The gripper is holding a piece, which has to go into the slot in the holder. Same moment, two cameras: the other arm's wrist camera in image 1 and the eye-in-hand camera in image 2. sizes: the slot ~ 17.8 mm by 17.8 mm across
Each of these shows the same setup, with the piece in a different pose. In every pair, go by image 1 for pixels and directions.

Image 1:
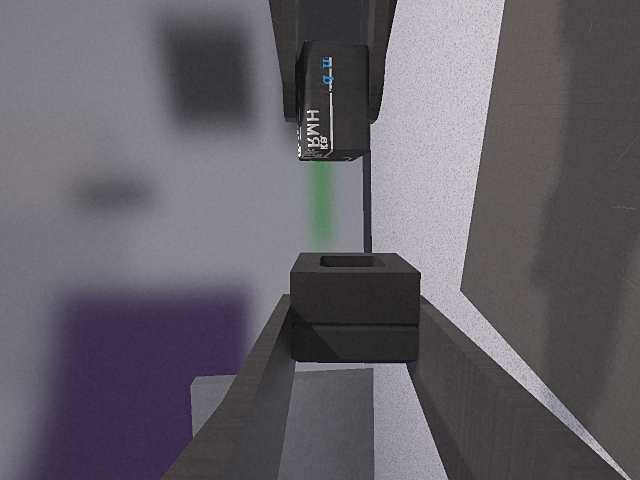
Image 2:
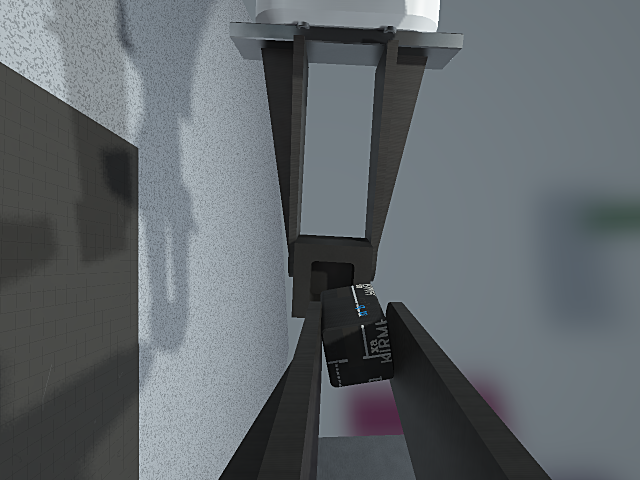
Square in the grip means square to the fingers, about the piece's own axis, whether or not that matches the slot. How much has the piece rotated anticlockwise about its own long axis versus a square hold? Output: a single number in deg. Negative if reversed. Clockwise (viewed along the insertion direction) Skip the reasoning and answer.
+10
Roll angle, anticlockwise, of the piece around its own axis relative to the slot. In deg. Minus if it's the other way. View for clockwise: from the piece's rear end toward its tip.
+13
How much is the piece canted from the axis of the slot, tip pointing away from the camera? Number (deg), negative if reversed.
-3
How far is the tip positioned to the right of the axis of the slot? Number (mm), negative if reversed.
-5.5
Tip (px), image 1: (332, 156)
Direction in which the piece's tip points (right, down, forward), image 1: [0.02, 1.00, 0.07]

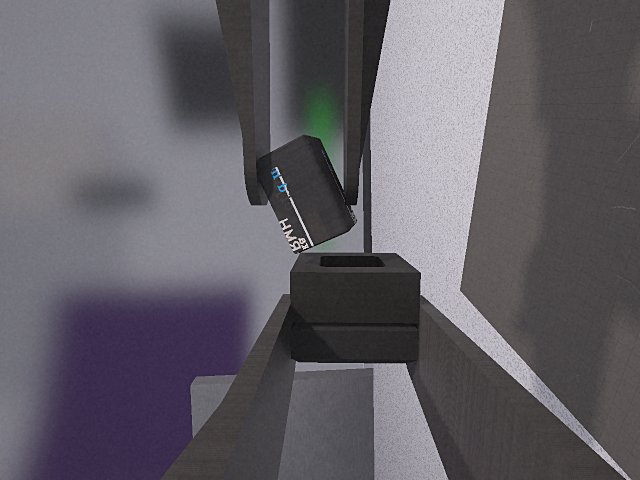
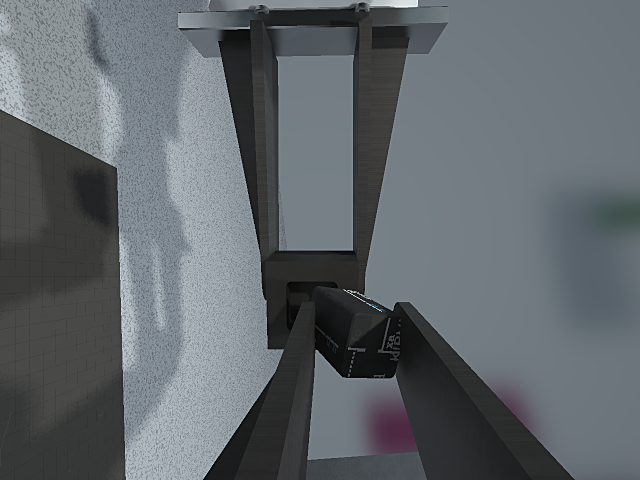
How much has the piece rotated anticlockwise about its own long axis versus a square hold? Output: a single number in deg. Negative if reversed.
-14
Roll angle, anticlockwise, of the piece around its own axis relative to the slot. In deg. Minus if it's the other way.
-14
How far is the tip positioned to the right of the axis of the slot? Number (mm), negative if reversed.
-6.7
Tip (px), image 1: (327, 237)
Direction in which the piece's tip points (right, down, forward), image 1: [0.42, 0.90, 0.09]
